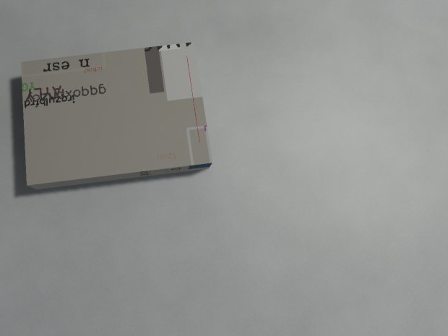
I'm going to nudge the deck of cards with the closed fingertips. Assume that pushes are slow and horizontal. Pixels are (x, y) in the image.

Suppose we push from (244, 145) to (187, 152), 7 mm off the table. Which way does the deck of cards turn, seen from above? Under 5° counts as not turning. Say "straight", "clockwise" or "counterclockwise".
clockwise
